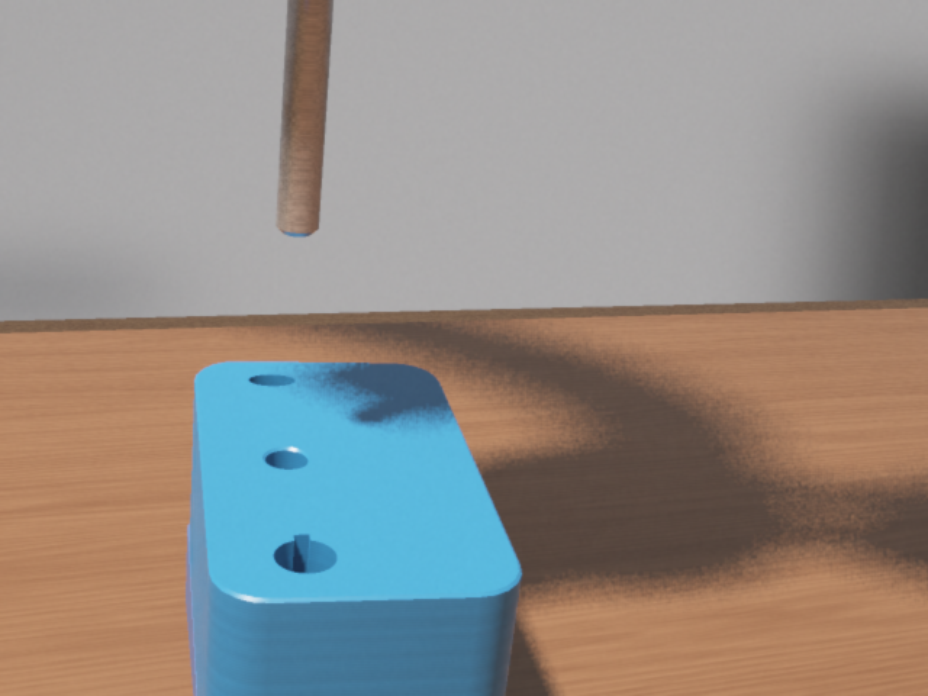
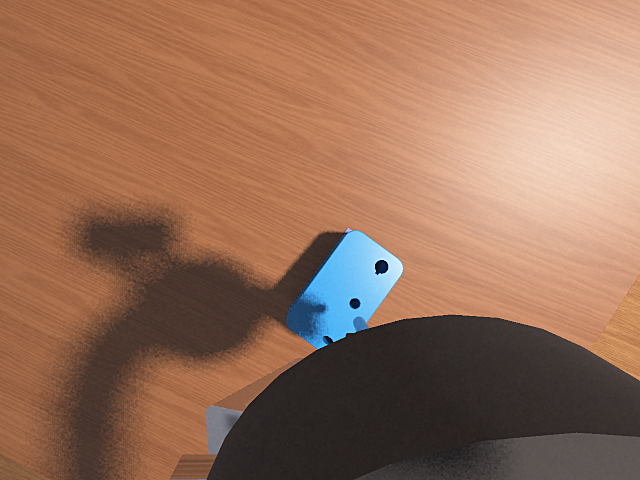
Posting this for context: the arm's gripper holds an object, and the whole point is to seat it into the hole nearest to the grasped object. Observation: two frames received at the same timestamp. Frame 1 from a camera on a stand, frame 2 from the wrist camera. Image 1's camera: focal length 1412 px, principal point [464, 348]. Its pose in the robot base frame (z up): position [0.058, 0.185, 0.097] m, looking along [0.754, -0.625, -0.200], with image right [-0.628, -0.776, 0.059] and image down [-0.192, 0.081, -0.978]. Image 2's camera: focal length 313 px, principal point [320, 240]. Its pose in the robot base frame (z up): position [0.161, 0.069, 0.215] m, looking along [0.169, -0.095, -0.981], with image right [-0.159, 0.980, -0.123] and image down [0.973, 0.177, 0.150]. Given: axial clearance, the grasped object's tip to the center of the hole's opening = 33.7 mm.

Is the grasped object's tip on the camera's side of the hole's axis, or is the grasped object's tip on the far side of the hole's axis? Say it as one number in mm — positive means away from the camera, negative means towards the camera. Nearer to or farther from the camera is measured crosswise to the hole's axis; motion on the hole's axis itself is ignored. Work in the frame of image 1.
2.9

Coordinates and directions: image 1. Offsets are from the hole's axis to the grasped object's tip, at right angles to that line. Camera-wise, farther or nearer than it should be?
Farther

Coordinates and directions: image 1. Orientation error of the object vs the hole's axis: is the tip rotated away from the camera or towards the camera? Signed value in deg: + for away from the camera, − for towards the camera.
0

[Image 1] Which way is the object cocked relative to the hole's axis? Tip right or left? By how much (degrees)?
0°

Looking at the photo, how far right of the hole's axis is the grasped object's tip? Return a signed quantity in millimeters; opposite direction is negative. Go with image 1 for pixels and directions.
-0.5
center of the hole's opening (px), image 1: [286, 458]
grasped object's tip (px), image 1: [296, 232]
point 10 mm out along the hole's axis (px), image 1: [290, 396]
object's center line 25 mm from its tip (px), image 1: [307, 51]
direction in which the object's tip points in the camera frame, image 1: [-0.10, 0.92, 0.39]
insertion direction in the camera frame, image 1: [-0.10, 0.92, 0.39]
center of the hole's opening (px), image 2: [354, 303]
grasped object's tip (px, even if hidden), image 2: [359, 322]
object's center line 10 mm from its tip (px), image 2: [361, 327]
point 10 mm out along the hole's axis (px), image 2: [356, 307]
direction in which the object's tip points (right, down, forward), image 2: [0.00, 0.01, 1.00]
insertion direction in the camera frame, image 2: [0.00, 0.01, 1.00]
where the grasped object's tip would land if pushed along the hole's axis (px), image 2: [352, 307]
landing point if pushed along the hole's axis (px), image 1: [284, 448]

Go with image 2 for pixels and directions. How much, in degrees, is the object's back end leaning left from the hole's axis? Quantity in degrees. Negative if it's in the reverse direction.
0

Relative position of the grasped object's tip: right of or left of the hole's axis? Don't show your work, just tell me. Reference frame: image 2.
left
